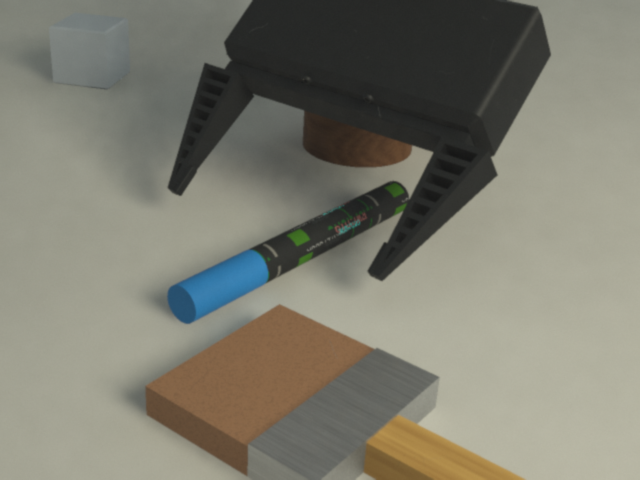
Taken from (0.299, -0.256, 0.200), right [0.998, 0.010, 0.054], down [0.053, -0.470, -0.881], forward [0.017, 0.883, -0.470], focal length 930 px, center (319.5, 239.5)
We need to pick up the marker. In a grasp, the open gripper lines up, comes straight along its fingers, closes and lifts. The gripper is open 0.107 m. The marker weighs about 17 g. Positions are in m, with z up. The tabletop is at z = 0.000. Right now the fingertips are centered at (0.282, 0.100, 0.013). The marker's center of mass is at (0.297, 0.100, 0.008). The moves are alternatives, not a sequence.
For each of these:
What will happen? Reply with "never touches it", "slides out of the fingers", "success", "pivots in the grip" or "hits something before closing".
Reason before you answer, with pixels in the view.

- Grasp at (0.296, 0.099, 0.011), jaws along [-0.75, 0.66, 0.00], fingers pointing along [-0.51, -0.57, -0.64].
Open fingertips: (214, 199) and (394, 286)
Their height above the table: 0.011 m
Way in: clear.
The fingers overlap it by 0.011 m from their tips.
Width at the pads: 0.015 m
Once gripped, the pads press on it about 10° from head-on.
Weight: about 17 g
Center of mass: (300, 244)
The pads can hold that.
Answer: success

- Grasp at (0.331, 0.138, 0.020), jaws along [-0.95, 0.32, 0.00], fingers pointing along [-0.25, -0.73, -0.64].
Open fingertips: (270, 165) and (490, 207)
Their height above the table: 0.020 m
Way in: clear.
Between the pads: nothing. They close 0.003 m to the side of it.
Answer: never touches it

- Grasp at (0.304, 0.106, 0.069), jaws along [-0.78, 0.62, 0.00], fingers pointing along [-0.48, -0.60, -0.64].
Open fingertips: (229, 75) and (433, 143)
Their height above the table: 0.069 m
Way in: clear.
Between the pads: nothing. They close 0.067 m to the side of it.
Answer: never touches it
